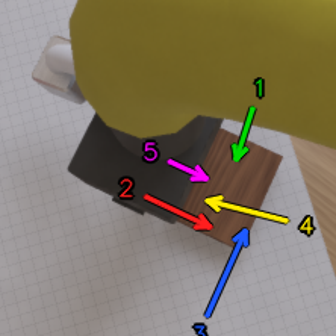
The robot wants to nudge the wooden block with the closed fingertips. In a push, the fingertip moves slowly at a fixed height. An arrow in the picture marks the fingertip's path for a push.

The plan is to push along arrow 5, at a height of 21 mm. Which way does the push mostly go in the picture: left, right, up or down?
right

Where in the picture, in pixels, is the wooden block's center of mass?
(226, 188)

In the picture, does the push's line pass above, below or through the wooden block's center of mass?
Through it

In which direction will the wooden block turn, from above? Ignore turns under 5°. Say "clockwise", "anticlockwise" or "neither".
neither
